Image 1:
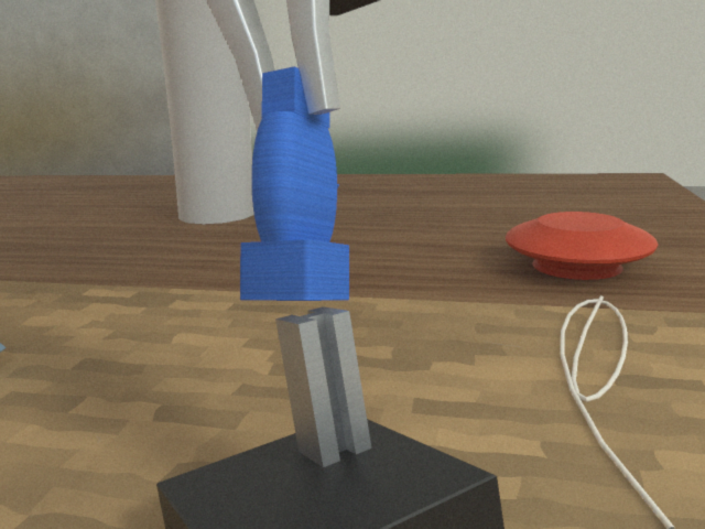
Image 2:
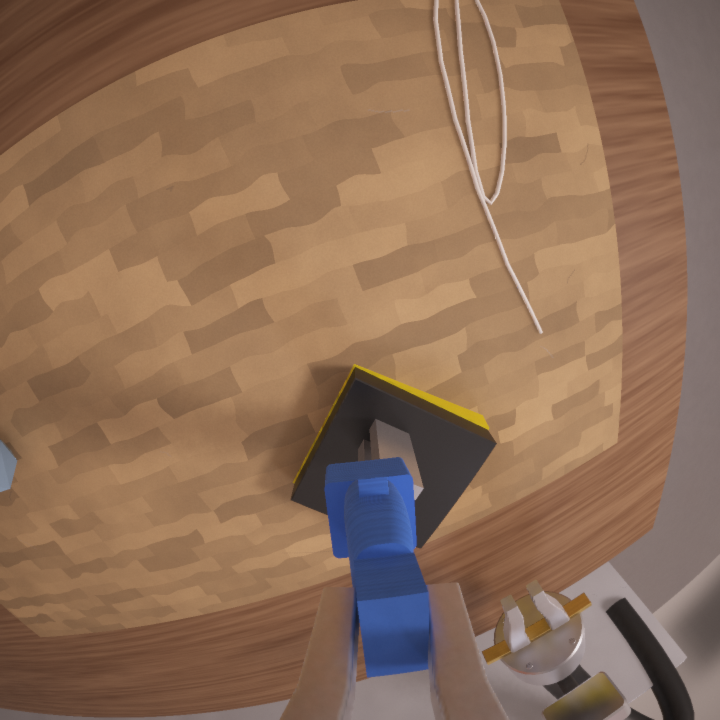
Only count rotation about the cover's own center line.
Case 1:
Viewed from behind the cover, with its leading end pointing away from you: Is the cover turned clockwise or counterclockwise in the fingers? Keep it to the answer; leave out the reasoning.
counterclockwise
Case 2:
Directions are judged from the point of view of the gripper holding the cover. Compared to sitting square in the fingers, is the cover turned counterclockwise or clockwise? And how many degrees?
2.3° counterclockwise
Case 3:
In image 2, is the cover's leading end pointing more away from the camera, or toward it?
away
